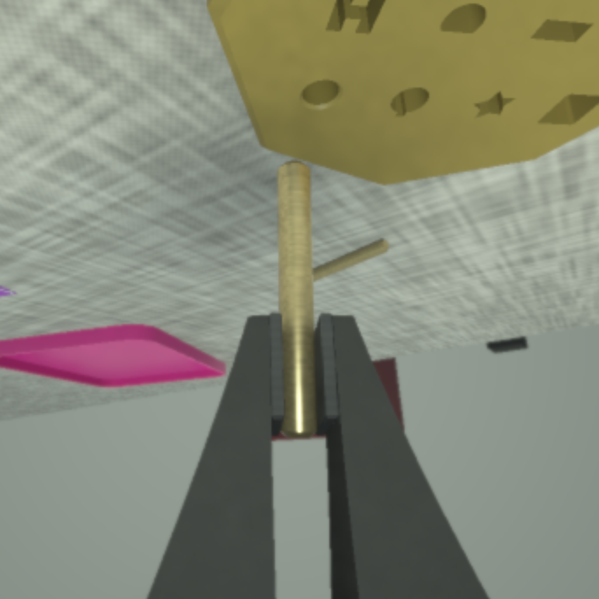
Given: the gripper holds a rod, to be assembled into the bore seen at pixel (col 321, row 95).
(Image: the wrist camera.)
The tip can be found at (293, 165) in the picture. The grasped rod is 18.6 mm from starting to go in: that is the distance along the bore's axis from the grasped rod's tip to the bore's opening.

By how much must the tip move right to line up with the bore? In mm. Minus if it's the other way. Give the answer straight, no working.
6.8
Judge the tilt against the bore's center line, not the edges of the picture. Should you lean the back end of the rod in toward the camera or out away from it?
toward
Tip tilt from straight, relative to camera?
3° toward the camera.
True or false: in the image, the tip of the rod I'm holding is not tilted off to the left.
True
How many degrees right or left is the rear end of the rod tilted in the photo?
4° left.
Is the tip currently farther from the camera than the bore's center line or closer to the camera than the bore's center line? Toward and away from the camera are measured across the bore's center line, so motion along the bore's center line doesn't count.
closer
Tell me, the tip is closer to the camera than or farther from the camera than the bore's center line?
closer
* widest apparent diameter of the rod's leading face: 21 px
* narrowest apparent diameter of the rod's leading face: 11 px
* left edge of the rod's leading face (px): (282, 166)
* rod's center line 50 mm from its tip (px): (298, 432)
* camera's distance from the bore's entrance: 11.7 cm
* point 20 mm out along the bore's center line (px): (330, 183)
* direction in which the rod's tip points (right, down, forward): [-0.01, -0.99, 0.15]
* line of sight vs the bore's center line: 53°
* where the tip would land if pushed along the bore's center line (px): (285, 80)
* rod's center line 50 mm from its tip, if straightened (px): (318, 431)
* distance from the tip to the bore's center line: 9.0 mm
